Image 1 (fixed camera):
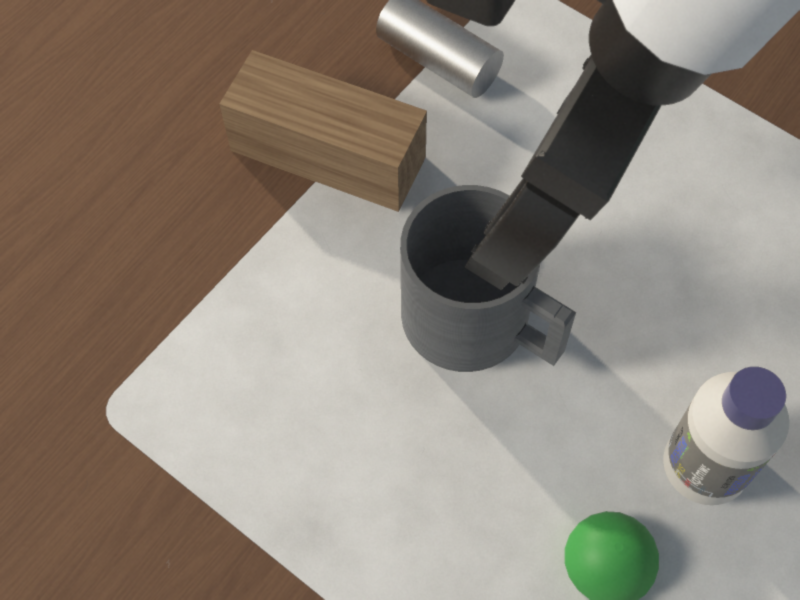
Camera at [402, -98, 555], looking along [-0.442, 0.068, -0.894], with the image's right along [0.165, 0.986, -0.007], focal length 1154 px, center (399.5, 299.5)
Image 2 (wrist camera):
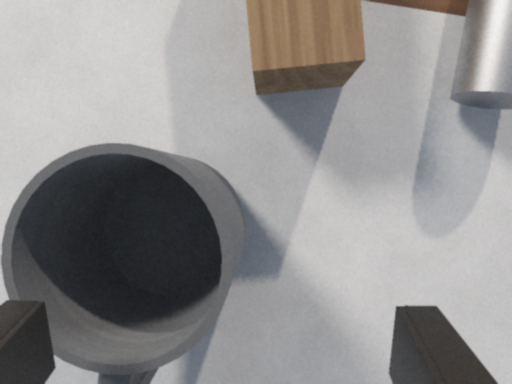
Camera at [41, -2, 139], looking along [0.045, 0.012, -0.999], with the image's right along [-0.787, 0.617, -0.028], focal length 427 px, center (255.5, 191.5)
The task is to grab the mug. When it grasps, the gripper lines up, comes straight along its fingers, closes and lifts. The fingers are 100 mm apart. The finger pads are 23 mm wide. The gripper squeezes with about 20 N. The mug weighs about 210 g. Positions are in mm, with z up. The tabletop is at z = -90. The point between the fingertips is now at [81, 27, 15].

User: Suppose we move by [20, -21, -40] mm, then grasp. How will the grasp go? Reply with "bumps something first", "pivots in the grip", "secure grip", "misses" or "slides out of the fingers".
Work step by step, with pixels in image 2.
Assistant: Open fingertips: [30, 284] and [286, 287]
Their height above the table: 66 mm
Way in: clear.
The fingers overlap it by 25 mm from their tips.
Width at the pads: 77 mm
Once gripped, the pads press on it about 10° from head-on.
Weight: about 210 g
Center of mass: [153, 251]
The pads can hold that.
Answer: secure grip

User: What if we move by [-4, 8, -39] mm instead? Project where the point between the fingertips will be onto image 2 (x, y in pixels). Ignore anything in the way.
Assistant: [251, 309]

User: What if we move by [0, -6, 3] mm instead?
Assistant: [206, 325]
